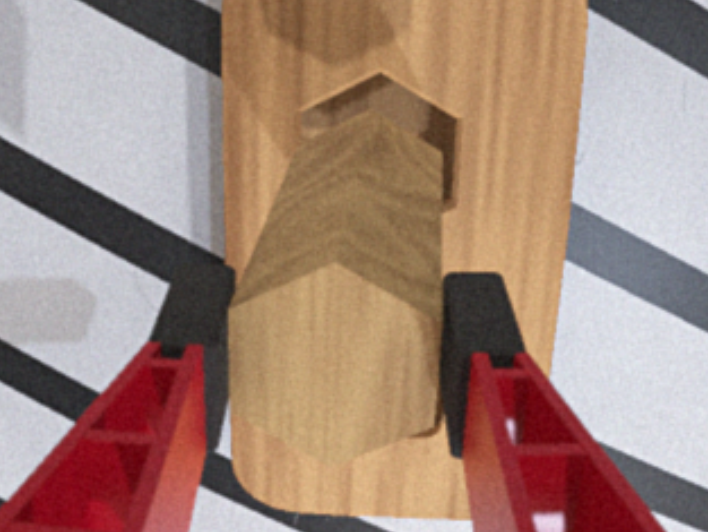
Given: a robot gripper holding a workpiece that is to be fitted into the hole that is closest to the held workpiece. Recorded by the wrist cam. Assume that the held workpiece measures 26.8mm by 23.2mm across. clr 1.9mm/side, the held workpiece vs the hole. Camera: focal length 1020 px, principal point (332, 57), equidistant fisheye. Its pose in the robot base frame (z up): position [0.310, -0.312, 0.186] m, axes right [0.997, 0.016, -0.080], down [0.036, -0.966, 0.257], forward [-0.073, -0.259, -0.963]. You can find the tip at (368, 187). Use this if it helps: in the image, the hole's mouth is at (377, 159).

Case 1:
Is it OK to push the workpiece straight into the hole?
Yes. It's lined up and straight, so push it straight in.
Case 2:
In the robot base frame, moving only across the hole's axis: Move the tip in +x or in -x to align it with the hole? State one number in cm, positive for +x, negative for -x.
0.10
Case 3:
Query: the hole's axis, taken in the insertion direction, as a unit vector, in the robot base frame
[0.00, 0.00, -1.00]
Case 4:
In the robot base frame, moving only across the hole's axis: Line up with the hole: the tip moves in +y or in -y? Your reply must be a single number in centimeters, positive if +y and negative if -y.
0.01
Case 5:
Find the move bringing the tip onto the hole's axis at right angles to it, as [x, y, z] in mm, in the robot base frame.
[1.0, 0.1, 0.0]
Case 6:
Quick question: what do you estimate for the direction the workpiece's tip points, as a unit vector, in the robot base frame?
[0.02, -0.03, -1.00]
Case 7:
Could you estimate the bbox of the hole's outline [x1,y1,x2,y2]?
[299, 78, 456, 235]
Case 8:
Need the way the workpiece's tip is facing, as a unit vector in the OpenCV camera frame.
[0.10, -0.23, 0.97]
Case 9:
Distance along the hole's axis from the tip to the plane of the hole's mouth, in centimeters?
1.28 cm
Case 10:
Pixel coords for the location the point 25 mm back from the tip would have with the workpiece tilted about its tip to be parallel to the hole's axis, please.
(359, 255)
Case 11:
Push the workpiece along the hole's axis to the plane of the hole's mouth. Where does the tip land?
(371, 160)
